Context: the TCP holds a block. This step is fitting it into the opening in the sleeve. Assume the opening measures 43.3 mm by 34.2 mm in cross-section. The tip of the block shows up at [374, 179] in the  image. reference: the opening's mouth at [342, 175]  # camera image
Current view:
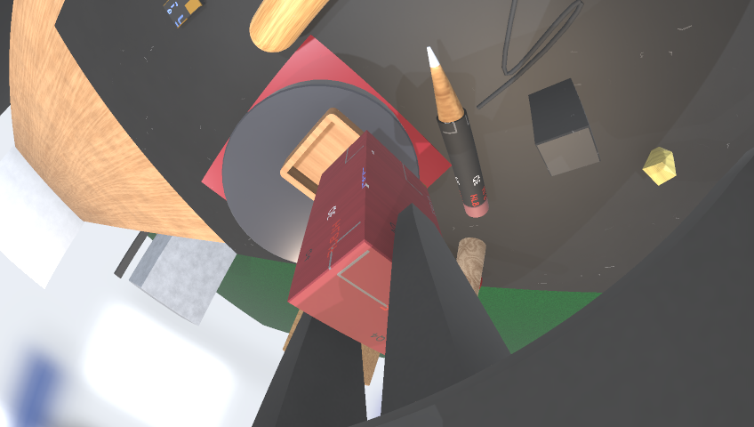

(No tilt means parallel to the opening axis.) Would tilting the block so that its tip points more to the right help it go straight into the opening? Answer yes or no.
no
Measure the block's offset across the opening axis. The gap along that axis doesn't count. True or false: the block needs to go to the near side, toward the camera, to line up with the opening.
False
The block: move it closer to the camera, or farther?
Farther
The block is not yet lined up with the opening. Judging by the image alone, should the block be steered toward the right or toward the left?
Toward the left
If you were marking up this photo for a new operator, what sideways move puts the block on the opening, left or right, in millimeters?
Left, 14.9 mm
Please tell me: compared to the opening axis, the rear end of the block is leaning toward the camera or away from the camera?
away
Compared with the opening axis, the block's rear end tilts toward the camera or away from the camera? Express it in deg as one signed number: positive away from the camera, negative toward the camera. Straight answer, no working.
3
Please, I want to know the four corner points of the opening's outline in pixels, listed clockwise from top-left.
[331, 121], [397, 178], [352, 222], [286, 172]
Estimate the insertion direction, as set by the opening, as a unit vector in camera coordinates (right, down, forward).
[-0.08, -0.50, 0.86]
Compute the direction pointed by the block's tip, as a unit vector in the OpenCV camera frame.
[-0.02, -0.54, 0.84]
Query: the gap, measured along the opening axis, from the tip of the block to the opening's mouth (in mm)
14.7
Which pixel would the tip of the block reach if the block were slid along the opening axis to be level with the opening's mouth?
[372, 167]
